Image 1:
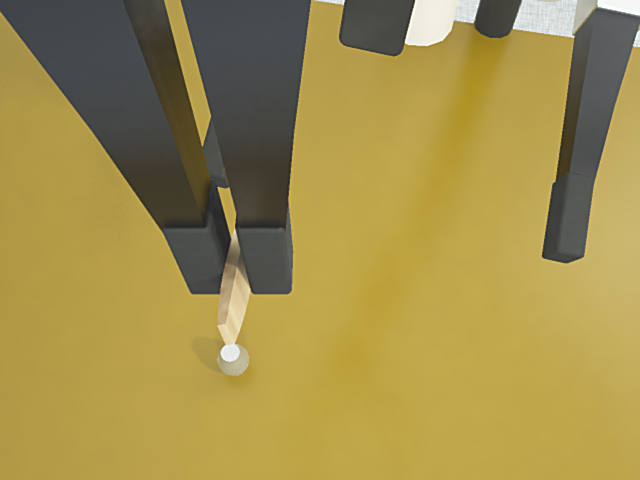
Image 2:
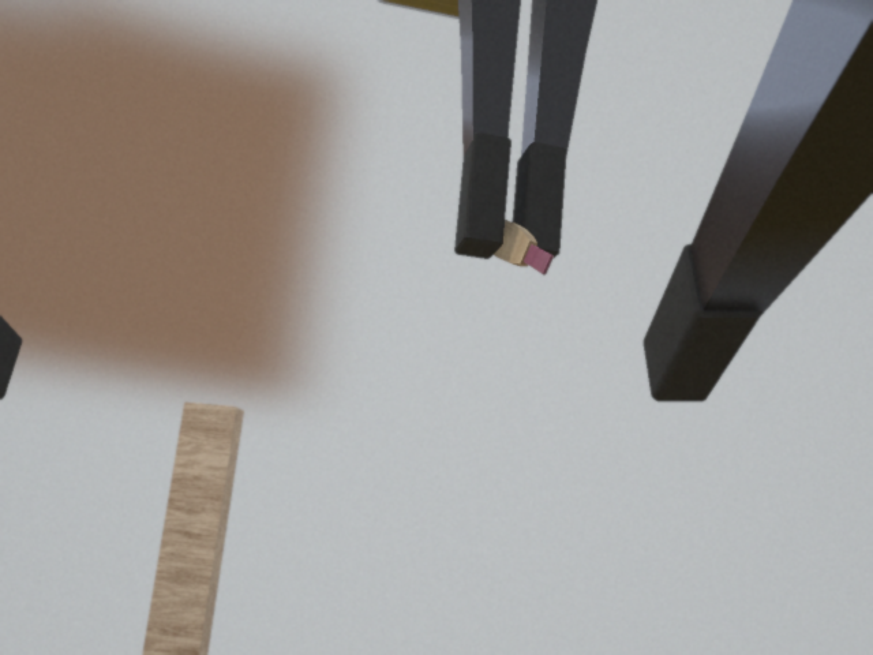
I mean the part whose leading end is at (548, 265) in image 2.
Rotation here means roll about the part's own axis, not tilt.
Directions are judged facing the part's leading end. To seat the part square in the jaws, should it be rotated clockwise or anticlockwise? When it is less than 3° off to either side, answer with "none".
Anticlockwise
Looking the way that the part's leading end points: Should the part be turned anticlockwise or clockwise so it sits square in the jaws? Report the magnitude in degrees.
Clockwise, 13°
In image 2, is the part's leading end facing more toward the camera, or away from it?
Toward
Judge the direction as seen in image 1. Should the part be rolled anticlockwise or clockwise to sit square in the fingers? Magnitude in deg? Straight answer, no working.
Clockwise, 13°
